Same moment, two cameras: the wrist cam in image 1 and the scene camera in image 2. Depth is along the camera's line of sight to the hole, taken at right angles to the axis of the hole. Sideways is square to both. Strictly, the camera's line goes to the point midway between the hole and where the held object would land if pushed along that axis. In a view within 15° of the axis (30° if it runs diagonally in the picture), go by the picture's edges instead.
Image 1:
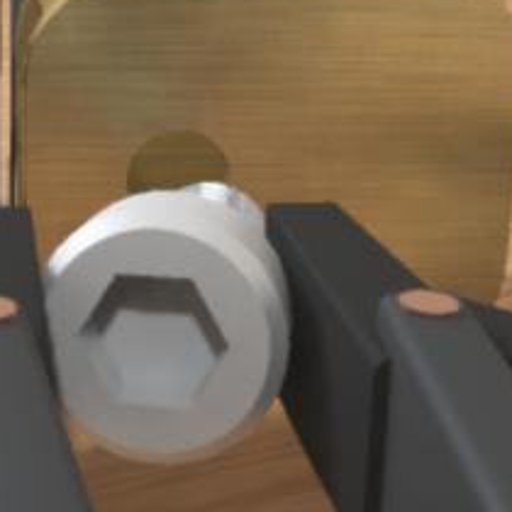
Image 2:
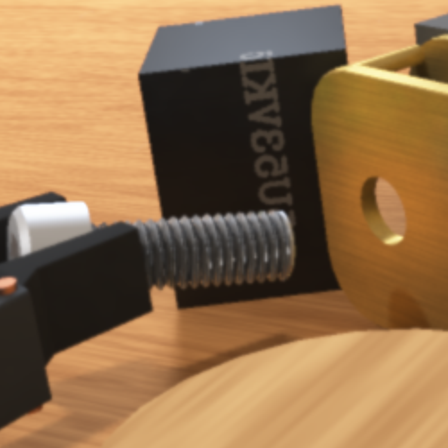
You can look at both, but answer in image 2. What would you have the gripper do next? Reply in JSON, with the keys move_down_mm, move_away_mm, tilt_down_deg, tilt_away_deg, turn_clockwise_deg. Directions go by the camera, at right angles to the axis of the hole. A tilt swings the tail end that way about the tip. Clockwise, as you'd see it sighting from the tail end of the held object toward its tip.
{"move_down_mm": 0.9, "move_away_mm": 0.3, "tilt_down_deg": 16, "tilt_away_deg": -10, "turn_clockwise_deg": 0}
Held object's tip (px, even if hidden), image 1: (210, 236)
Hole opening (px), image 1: (178, 180)
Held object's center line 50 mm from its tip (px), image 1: (165, 318)
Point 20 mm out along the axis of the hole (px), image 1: (200, 222)
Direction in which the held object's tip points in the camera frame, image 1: [0.29, -0.07, 0.95]
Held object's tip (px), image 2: (283, 245)
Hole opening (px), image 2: (382, 210)
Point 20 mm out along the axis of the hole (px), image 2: (315, 237)
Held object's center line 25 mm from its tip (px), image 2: (175, 253)
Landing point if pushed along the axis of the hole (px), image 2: (382, 206)
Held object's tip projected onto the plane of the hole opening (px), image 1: (178, 174)
